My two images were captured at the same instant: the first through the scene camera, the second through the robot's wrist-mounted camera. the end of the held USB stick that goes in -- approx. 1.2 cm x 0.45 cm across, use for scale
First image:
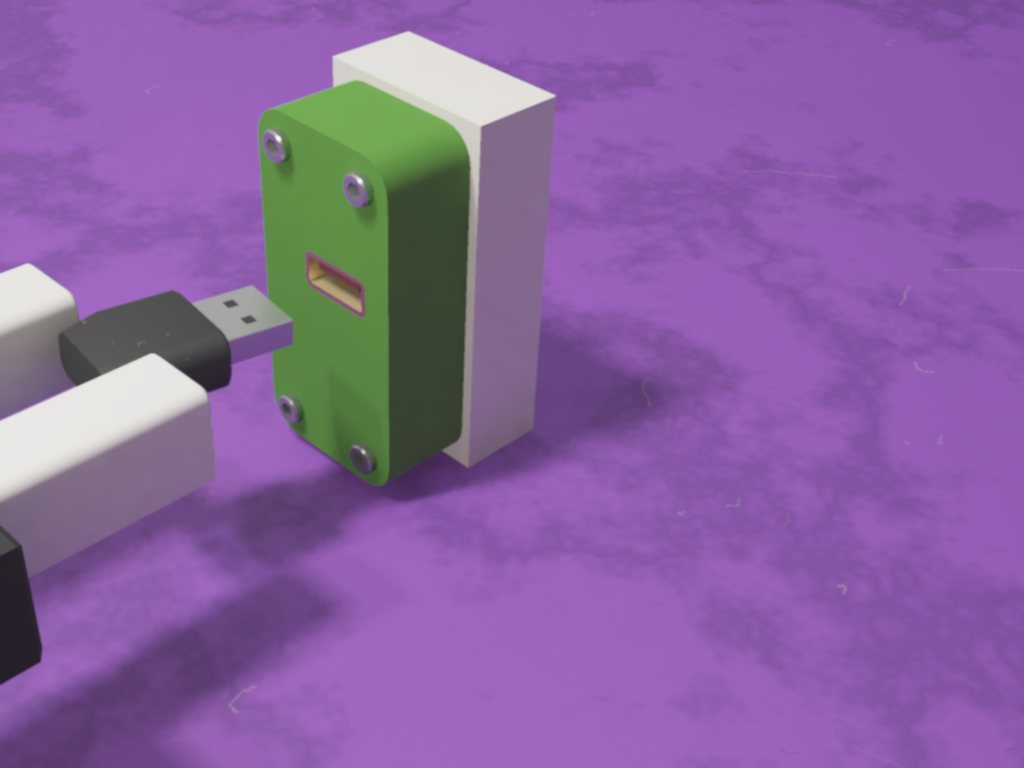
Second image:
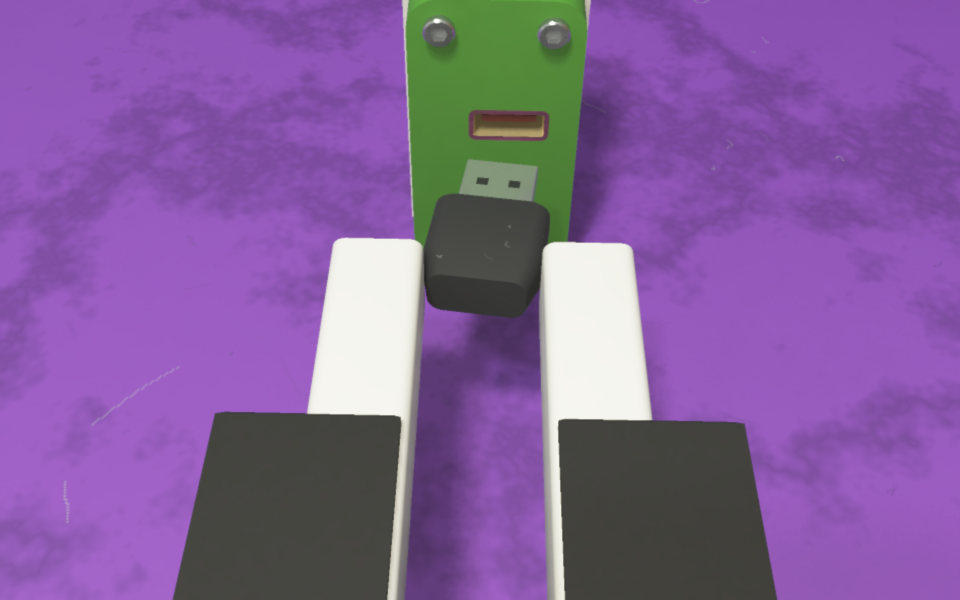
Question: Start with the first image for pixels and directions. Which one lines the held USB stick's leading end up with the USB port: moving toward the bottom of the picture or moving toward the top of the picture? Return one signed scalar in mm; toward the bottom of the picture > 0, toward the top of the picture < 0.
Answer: -0.3
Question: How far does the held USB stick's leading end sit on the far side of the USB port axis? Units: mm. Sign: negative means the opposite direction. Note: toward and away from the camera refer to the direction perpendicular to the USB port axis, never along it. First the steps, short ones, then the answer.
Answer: The first image: tip at [273, 314], USB port at [335, 283]
The second image: tip at [502, 172], USB port at [508, 125]
Let g be the gap along the axis, d the offset away from the first image's camera, and s the offset downward in the first image
s ≈ 0.3 mm
In the first image it looks 10.4 mm out along the axis: 0.84 g + 0.54 d = 10.4
In the second image it looks -1.1 mm across the axis (right is positive): -0.8 d + 0.6 s = -1.1
Solving: g = 11.4 mm, d = 1.6 mm
So: 1.6
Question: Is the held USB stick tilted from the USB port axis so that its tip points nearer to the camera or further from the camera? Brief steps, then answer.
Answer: If it were straight, the held USB stick would be seen about 60° from end-on
It's seen about 64° from end-on
Its rear end leans 64 - 60 = 4° further from the camera, so its tip points nearer to the camera
So: Nearer
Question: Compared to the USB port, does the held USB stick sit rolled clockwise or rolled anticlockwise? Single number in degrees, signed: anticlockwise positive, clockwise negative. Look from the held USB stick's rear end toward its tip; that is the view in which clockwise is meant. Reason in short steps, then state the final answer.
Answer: Across its tip, its midline runs from [273, 301] to [273, 326]
Matched to the USB port, that would run from [273, 301] to [273, 326]
So it's rolled about 0°
So: 0
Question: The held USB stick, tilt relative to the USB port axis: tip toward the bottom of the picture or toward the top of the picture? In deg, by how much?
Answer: 7° down
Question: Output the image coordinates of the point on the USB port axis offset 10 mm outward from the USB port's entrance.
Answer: [284, 307]
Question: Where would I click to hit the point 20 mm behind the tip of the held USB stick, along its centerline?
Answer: [151, 352]
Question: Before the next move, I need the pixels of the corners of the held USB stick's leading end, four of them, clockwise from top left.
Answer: [252, 284], [294, 319], [294, 345], [253, 309]
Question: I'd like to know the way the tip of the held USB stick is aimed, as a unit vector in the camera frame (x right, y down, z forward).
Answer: [0.78, -0.30, 0.55]
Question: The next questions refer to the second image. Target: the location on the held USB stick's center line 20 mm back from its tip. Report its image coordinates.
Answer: [485, 250]
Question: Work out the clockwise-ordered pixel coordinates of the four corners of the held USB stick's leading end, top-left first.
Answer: [467, 158], [538, 165], [537, 186], [467, 179]
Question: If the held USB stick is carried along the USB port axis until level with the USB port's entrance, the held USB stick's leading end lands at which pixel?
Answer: [502, 130]
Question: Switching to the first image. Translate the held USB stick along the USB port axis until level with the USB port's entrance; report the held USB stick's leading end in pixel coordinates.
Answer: [330, 287]
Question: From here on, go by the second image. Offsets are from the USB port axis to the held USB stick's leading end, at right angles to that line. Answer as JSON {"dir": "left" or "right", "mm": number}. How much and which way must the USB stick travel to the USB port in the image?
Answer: {"dir": "right", "mm": 1.1}
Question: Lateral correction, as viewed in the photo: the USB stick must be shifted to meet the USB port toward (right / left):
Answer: Right
